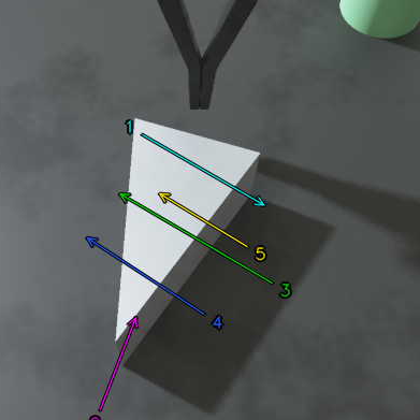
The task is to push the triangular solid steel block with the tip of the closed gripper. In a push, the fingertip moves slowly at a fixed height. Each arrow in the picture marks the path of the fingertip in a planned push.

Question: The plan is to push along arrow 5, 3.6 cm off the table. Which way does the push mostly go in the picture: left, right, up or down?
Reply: left

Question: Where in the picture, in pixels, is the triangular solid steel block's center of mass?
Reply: (172, 217)

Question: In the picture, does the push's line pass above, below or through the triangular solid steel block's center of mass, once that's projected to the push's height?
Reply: Through it

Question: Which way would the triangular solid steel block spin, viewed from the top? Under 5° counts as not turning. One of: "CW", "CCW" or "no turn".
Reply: no turn
